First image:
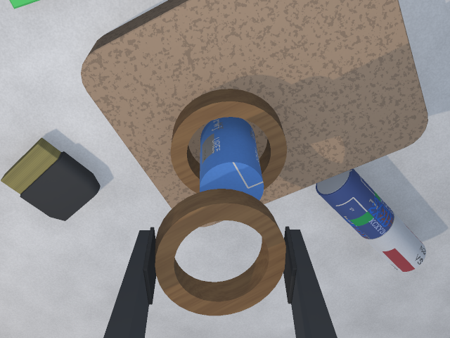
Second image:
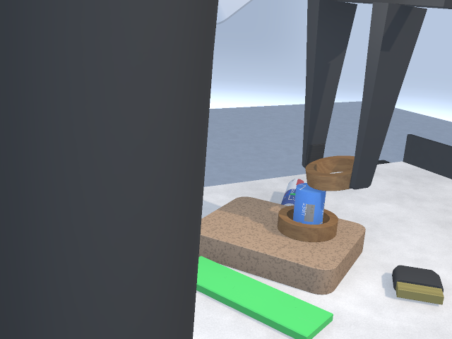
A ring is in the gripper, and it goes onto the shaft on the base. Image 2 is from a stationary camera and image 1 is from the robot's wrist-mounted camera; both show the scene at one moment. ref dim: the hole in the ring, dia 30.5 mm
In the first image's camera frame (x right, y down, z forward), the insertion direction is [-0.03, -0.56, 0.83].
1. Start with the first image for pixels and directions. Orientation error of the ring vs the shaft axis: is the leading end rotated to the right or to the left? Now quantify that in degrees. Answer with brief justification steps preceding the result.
Leading end at (217, 244)
10 mm back along its center line: (221, 261)
If it were straight, that would be at (218, 266)
The difference has a component of 3.5 px to the right
At about 3.12 px/mm, that's 3.5 / 3.12 = 1.1 mm
Its tail end leans asin(1.1 / 10) = 6° that way, so its leading end points to the left
Answer: left, 6°
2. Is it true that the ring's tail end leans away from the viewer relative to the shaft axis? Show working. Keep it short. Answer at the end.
If it were straight, the ring would be seen about 43° from end-on
It's seen about 33° from end-on
Its tail end leans 43 - 33 = 10° toward the viewer, so its leading end points away from the viewer
Answer: no
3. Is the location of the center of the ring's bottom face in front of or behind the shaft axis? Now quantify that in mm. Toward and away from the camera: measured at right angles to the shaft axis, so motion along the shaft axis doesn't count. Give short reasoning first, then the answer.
The first image: leading end at (217, 244), shaft at (231, 189)
The second image: leading end at (336, 179), shaft at (311, 187)
Let g be the gap along the axis, d the offset away from the first image's camera, and s the offset to the right in the first image
s ≈ -5.6 mm
In the first image it looks 18.3 mm out along the axis: 0.59 g + 0.8 d + 0.03 s = 18.3
In the second image it looks 7.8 mm out along the axis: 0.95 g + 0.24 d + 0.22 s = 7.8
Solving: g = 4.5 mm, d = 19.8 mm
Answer: behind, 19.8 mm
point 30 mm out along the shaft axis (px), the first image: (237, 255)
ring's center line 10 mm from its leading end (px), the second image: (335, 166)
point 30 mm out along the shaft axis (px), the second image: (315, 146)
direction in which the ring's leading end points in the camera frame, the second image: [0.16, 0.93, 0.32]
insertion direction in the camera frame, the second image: [-0.05, 0.95, 0.30]
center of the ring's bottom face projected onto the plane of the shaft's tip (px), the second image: (336, 185)
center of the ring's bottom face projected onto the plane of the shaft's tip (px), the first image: (217, 235)
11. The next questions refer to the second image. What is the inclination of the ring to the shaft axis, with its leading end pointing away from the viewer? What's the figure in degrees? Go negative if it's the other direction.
4
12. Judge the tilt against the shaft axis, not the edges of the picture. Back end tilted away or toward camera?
toward
